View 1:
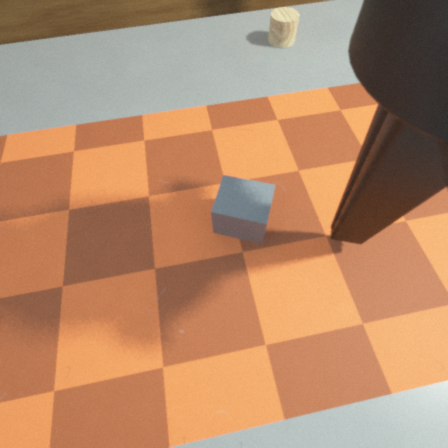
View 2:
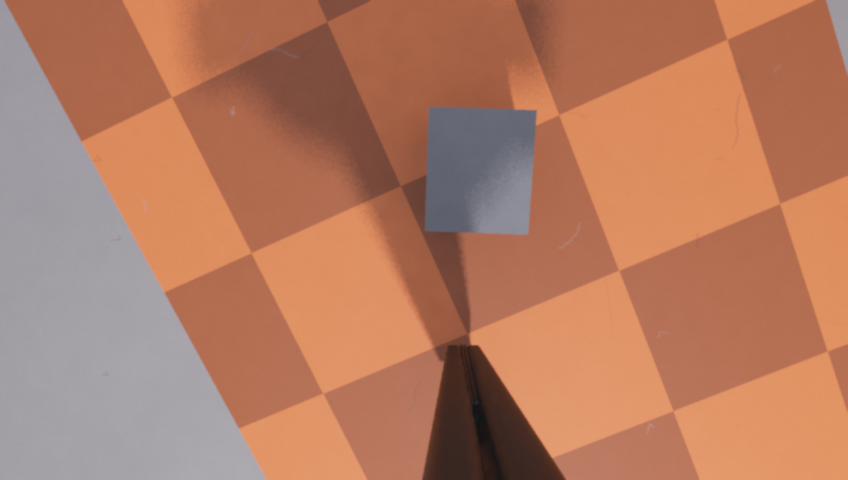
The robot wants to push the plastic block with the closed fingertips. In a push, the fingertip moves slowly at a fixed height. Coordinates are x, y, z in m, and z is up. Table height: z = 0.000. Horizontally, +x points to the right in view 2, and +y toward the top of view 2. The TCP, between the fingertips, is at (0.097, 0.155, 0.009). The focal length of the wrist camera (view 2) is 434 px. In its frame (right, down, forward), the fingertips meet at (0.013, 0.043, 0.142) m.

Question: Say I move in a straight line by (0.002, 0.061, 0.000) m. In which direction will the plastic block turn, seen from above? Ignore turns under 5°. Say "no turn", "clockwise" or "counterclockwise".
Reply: no turn

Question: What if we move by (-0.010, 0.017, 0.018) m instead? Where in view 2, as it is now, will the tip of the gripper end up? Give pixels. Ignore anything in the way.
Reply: (434, 341)

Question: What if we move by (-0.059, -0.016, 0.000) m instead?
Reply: (285, 415)

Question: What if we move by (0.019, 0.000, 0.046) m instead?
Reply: (564, 465)
